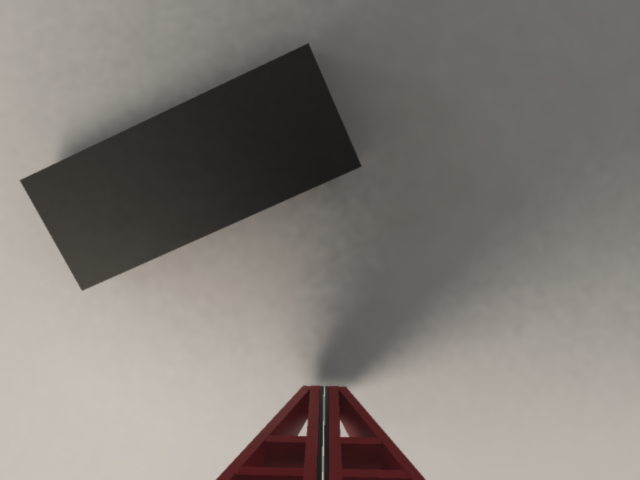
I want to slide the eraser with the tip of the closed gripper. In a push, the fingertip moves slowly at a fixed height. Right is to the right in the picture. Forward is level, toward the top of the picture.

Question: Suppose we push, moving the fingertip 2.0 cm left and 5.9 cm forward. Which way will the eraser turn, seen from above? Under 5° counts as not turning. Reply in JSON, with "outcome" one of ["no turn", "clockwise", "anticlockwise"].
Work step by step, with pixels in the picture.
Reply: The push goes from (324, 398) to (209, 81).
In the picture, it goes mostly up.
The center of mass is at (197, 169).
The push's line passes right of the center of mass.
Pushing up, right of the center of mass, turns it counterclockwise.
Answer: {"outcome": "anticlockwise"}
